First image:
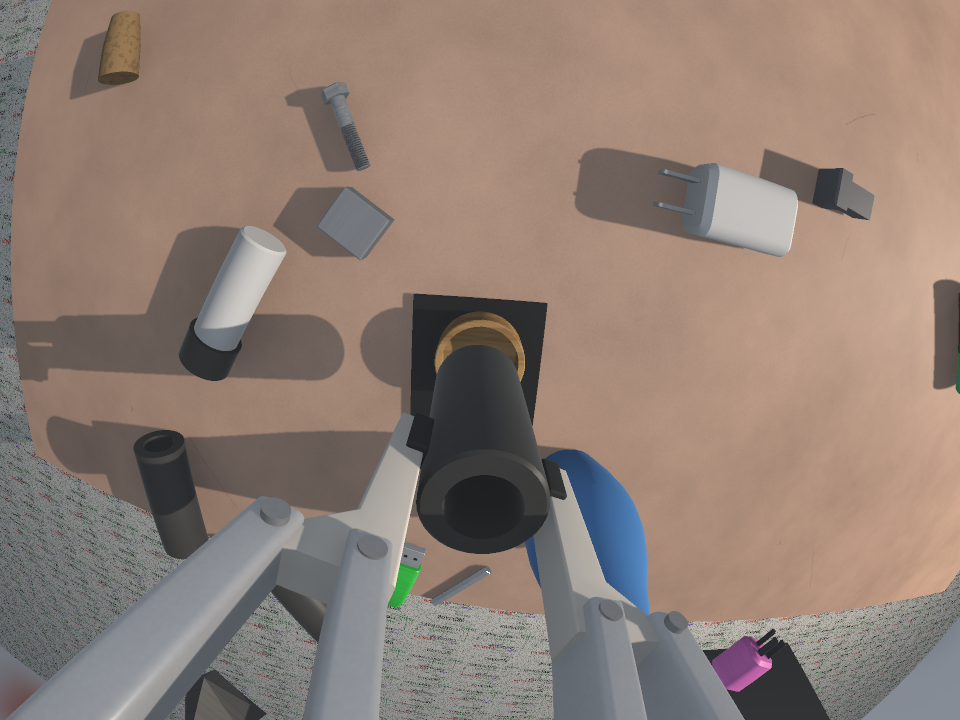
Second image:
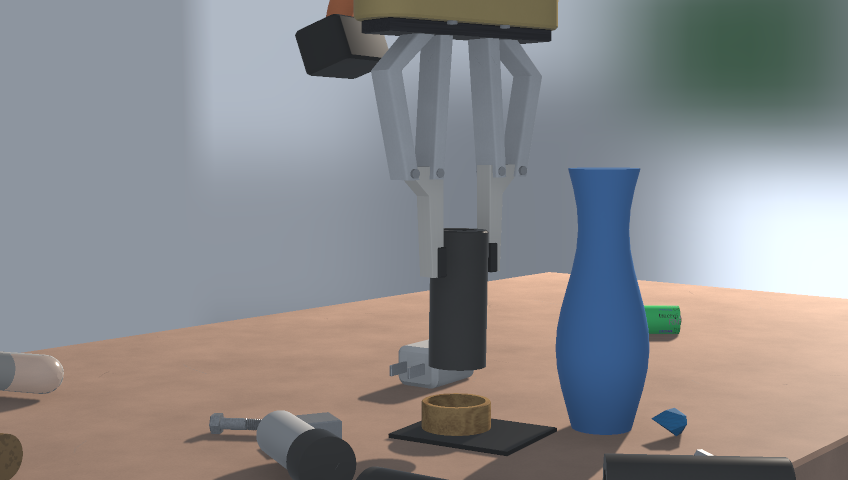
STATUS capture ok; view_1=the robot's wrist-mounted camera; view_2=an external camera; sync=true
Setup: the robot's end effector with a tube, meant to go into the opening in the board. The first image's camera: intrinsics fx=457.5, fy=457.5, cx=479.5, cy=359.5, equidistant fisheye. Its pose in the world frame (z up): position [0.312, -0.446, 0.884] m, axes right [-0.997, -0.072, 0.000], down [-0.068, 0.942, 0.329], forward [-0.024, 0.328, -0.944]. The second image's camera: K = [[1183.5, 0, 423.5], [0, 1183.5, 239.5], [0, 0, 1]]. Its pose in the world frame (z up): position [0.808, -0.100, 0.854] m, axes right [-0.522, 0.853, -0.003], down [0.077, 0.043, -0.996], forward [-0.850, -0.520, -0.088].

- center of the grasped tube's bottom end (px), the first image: [477, 384]
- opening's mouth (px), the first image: [479, 364]
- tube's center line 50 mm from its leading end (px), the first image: [481, 464]
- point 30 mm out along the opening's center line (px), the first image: [479, 396]
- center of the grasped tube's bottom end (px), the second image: [457, 365]
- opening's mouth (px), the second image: [456, 400]
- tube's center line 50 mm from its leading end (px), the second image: [459, 264]
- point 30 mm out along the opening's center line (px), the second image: [456, 340]
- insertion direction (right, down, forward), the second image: [0.00, 1.00, 0.09]
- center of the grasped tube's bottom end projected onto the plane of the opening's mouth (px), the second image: [457, 401]
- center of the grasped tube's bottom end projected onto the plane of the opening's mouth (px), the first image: [477, 366]
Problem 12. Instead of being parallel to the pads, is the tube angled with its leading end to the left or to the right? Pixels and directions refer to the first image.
left
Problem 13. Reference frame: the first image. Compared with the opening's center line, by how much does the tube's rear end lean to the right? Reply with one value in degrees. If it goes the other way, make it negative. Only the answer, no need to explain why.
1
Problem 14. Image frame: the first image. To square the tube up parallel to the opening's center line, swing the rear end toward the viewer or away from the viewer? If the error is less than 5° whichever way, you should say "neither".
neither
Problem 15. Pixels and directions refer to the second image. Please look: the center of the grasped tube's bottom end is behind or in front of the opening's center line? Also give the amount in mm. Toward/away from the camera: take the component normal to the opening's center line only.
in front, 1.2 mm
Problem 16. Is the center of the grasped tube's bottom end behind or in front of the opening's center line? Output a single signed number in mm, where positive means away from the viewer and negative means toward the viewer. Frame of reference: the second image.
-1.2
